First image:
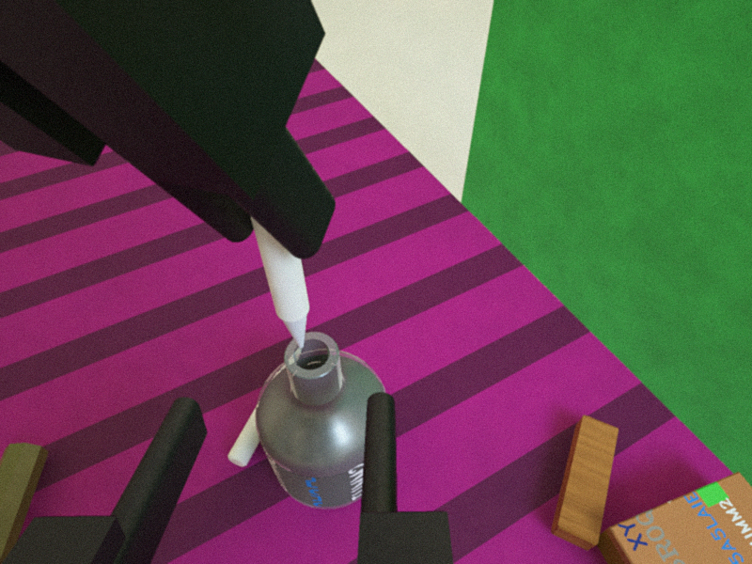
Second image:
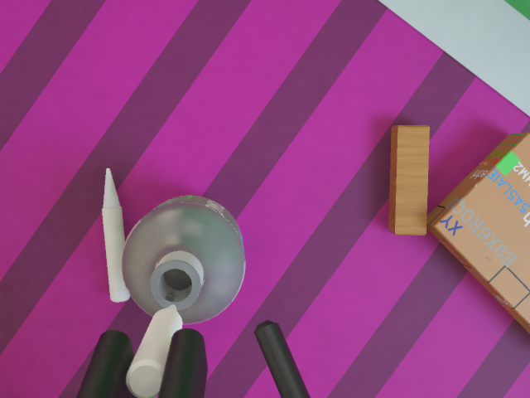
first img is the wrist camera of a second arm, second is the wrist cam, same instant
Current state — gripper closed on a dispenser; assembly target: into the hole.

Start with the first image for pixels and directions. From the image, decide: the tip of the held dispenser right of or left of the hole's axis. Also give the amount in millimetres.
left, 2.9 mm
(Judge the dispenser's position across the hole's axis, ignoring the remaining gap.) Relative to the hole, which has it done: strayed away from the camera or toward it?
toward
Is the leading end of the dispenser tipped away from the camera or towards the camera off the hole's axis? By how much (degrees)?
0°
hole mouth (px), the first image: (311, 354)
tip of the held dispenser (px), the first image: (301, 345)
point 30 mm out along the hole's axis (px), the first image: (301, 302)
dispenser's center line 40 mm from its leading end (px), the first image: (282, 264)
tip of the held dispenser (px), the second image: (173, 306)
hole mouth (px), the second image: (175, 285)
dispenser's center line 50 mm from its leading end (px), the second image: (155, 355)
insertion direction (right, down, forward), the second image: [-0.05, -0.07, 1.00]
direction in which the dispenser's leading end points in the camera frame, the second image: [-0.05, -0.07, 1.00]
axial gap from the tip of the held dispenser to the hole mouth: 12.6 mm
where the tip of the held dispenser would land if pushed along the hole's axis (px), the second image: (176, 298)
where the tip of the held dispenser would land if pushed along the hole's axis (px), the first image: (305, 365)
